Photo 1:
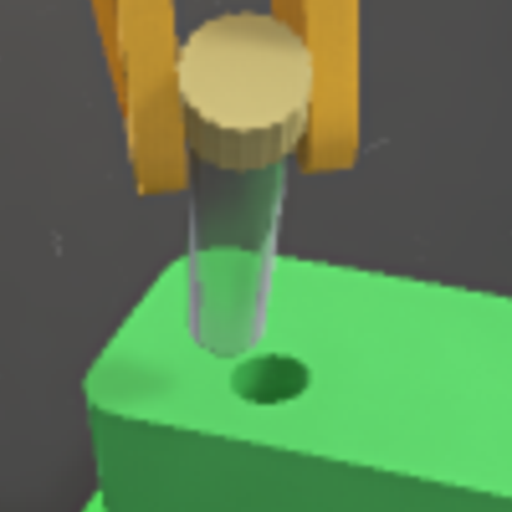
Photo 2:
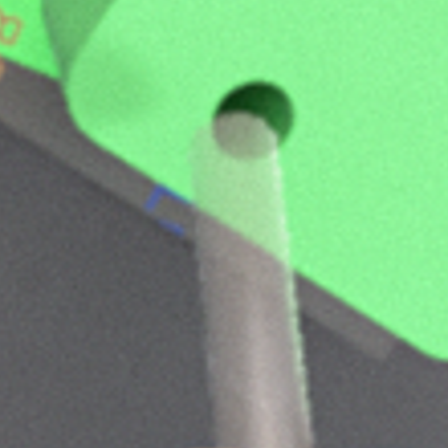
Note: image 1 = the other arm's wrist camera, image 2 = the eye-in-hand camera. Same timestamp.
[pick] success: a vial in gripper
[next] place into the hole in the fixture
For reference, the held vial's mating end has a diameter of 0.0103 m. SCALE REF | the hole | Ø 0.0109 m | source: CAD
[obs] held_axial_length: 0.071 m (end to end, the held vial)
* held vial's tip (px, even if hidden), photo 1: (226, 321)
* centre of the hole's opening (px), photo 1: (269, 378)
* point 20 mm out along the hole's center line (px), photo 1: (261, 255)
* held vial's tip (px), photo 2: (230, 137)
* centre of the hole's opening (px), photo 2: (252, 121)
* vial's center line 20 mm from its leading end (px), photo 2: (245, 278)
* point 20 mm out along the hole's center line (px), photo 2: (290, 176)
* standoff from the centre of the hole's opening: 0.0097 m
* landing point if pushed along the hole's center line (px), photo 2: (215, 112)
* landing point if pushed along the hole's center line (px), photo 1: (231, 379)
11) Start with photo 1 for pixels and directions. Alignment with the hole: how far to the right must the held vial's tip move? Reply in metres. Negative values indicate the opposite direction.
0.0051
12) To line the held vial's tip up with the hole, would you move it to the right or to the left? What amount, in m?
right, 0.0051 m
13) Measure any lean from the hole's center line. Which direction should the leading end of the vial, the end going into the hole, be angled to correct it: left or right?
right
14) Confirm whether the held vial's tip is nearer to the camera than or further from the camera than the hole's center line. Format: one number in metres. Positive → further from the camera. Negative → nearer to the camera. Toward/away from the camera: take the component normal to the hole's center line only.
0.0005
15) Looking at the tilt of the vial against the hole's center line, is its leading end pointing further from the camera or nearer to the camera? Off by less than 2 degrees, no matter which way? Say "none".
further
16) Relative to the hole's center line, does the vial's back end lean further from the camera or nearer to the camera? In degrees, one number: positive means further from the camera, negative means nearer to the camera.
-35
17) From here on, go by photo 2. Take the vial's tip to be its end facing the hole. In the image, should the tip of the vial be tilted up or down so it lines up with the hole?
down
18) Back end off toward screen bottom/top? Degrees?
Toward screen bottom, 35°
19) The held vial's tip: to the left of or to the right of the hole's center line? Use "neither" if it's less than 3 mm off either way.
left
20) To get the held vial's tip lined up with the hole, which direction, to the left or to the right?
right
